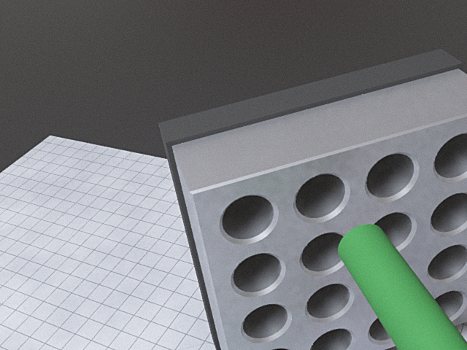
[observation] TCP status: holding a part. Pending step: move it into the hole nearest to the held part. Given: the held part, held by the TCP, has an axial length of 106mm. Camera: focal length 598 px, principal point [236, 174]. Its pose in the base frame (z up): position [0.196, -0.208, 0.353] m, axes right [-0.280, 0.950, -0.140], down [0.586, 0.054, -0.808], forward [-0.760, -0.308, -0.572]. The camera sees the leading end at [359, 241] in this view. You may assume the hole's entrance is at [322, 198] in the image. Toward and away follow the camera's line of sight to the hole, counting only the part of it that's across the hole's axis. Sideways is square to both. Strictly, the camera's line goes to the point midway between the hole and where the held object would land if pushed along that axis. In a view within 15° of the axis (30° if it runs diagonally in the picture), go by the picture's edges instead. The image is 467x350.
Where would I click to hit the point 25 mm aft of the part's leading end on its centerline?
[383, 276]
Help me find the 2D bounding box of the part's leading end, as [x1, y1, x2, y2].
[340, 224, 378, 257]
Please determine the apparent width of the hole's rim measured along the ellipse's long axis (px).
53 px
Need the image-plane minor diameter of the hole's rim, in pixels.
39 px
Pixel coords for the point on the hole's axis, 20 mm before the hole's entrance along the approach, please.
[337, 220]
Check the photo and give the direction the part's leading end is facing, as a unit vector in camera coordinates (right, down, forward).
[-0.28, -0.55, 0.79]
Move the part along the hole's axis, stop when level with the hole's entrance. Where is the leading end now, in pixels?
[330, 200]
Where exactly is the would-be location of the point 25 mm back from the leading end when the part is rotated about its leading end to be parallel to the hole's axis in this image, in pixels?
[383, 275]
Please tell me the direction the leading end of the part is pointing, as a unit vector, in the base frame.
[-0.84, -0.54, 0.03]
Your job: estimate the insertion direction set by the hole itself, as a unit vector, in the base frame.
[-0.84, -0.54, 0.00]
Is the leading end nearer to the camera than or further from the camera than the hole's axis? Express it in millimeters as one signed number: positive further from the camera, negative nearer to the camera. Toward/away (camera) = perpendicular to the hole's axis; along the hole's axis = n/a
4.5
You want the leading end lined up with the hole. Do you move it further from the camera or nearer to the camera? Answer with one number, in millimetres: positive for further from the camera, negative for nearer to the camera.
-4.5
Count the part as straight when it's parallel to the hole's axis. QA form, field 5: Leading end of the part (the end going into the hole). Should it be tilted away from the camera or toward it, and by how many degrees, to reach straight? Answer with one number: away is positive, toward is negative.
2°
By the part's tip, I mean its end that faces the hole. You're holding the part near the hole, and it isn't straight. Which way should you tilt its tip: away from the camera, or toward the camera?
away
